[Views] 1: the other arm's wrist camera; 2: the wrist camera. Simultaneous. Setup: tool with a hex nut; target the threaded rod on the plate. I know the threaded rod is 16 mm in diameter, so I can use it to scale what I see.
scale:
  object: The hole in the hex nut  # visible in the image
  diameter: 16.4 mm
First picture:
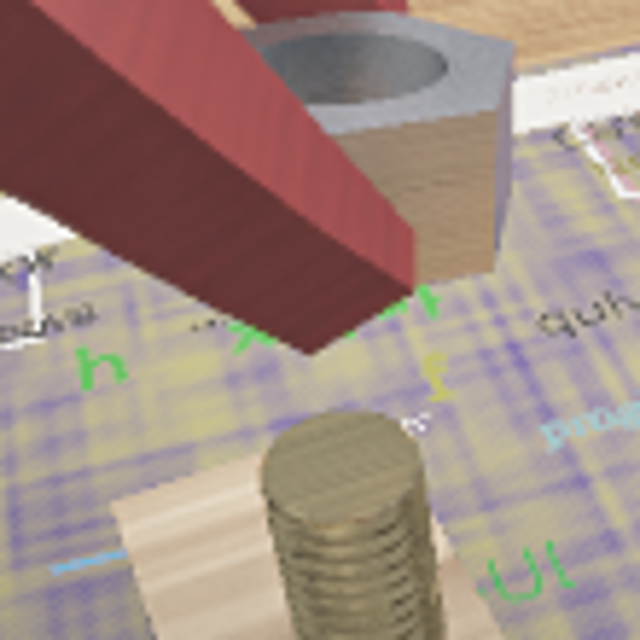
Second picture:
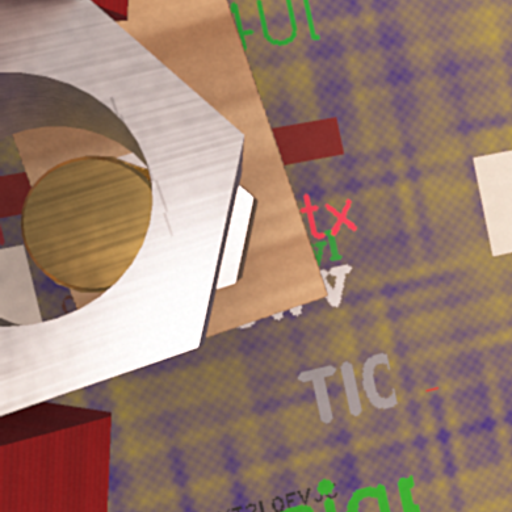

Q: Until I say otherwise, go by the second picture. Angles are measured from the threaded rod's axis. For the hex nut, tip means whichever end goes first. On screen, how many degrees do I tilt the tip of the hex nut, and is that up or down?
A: 8°, up
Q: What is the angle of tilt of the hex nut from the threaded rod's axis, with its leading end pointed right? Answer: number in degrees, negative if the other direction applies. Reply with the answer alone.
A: -6
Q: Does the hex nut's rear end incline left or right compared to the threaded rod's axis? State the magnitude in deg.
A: 6° right
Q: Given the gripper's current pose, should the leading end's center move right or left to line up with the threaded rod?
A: Left
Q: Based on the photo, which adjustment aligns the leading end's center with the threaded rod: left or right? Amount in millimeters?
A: 4 mm left
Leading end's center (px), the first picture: (348, 221)
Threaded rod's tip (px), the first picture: (339, 460)
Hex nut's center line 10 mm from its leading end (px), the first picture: (344, 108)
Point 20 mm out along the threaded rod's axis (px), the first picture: (307, 290)
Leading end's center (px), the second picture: (59, 226)
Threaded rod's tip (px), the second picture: (93, 223)
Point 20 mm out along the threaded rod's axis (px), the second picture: (30, 223)
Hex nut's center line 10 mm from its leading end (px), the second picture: (28, 206)
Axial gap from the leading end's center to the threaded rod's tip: 27 mm
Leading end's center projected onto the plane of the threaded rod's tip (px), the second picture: (134, 226)
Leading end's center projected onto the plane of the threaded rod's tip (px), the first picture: (385, 457)
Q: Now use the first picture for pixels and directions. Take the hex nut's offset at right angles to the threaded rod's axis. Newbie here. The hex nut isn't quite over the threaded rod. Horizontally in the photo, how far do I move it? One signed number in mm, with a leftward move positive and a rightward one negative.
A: +4 mm
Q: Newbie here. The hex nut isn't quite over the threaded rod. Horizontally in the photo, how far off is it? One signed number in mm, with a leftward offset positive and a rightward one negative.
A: -4 mm
